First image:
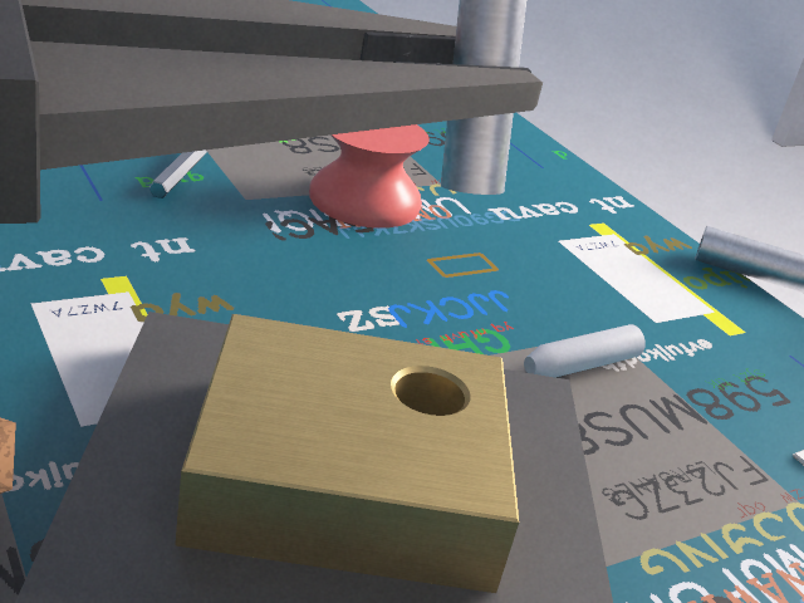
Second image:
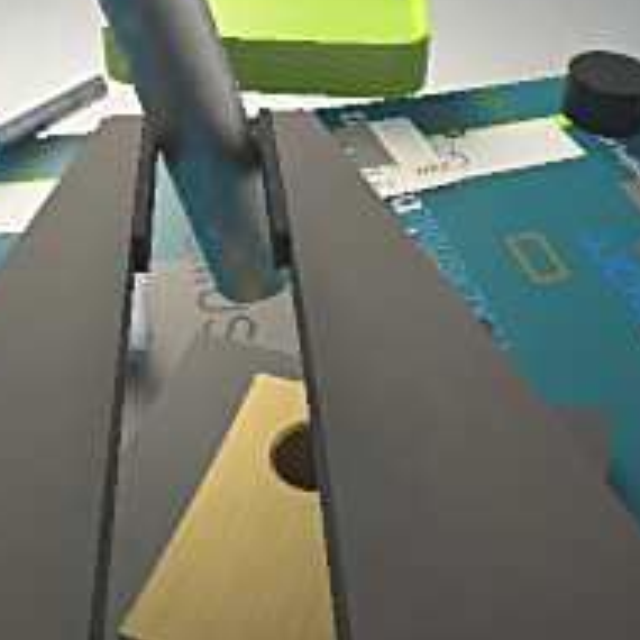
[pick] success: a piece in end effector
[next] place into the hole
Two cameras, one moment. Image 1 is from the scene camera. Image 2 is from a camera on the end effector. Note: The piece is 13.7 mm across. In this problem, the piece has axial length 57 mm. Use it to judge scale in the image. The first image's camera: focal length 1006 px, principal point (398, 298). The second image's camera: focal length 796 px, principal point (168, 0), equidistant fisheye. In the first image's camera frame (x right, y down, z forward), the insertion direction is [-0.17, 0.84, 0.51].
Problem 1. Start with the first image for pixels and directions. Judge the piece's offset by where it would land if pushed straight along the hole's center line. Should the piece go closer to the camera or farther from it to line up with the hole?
Closer

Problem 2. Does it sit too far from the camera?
Yes.

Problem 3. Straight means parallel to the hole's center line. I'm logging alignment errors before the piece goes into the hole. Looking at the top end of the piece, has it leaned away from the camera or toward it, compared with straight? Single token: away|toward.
away

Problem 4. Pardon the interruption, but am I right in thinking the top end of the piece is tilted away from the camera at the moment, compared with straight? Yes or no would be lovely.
Yes

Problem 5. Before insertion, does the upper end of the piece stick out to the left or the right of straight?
left

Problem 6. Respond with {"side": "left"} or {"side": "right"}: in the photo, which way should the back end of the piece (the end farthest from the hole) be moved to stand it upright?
{"side": "right"}
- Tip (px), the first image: (472, 188)
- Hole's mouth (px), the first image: (430, 389)
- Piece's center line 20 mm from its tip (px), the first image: (482, 93)
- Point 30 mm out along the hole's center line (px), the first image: (457, 276)
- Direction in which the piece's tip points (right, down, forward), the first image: [-0.09, 0.96, 0.27]
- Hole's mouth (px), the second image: (316, 455)
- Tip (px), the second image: (257, 273)
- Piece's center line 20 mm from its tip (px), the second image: (219, 175)
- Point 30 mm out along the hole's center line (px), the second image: (328, 354)
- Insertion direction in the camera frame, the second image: [0.05, 0.93, 0.37]
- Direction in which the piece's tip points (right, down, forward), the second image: [0.33, 0.89, 0.32]
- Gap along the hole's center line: 44.6 mm
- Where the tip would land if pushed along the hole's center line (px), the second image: (253, 437)
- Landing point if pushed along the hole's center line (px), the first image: (432, 357)
